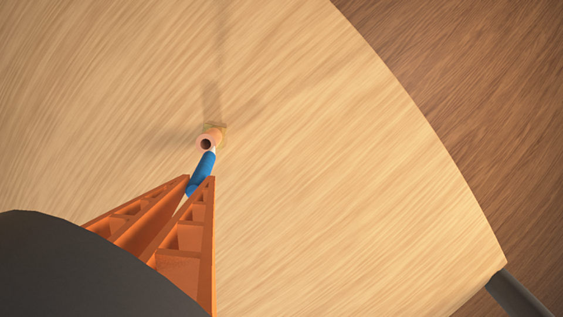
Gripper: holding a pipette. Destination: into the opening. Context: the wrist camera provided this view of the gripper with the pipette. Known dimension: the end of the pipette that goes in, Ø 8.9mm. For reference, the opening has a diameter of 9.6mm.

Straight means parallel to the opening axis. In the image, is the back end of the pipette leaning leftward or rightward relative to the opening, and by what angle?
Rightward, 4°
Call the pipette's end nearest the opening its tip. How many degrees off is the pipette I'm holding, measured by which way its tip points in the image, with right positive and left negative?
-4°
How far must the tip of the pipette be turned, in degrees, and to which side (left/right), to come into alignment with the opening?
4 degrees, right
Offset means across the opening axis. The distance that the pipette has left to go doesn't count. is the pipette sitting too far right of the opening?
yes
